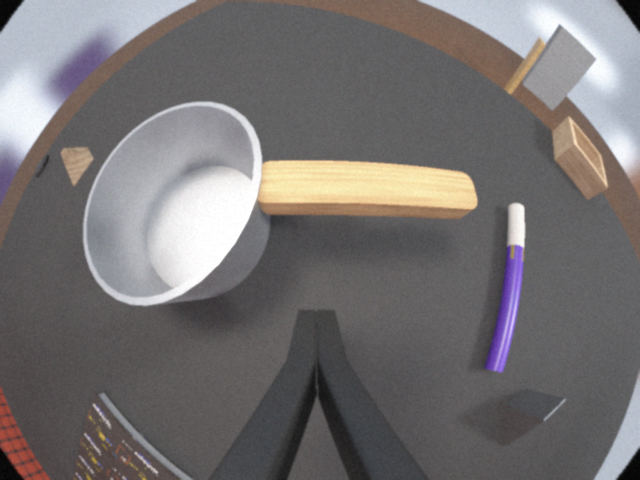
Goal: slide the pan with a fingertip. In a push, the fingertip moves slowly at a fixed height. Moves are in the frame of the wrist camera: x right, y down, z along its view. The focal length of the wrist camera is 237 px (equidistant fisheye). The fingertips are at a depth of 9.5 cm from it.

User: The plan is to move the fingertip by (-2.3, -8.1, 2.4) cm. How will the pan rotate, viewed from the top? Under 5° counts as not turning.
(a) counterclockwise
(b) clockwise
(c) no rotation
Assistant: a
